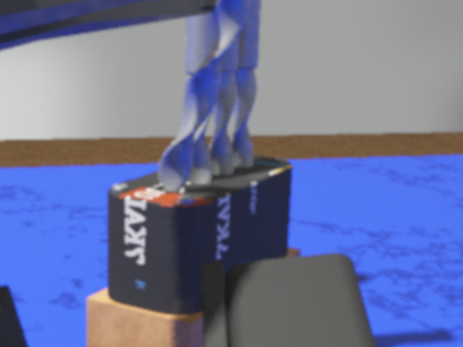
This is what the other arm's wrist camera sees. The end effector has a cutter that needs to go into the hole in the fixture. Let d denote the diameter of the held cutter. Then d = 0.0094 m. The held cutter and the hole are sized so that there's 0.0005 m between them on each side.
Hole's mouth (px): (171, 189)
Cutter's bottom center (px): (168, 184)
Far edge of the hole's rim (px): (171, 184)
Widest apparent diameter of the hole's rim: 36 px
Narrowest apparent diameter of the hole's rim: 9 px
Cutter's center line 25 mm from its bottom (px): (196, 108)
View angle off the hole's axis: 76°
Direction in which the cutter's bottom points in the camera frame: [-0.36, 0.86, 0.36]
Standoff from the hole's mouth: 1.7 mm
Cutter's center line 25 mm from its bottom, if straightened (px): (170, 99)
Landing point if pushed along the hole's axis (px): (168, 190)
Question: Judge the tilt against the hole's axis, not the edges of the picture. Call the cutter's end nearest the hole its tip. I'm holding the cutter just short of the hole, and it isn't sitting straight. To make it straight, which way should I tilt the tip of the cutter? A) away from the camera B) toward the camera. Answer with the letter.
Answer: B
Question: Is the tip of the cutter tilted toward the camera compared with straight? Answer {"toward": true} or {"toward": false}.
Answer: {"toward": false}
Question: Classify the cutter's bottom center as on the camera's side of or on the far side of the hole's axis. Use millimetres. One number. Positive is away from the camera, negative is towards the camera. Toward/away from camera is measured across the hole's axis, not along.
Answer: -1.9
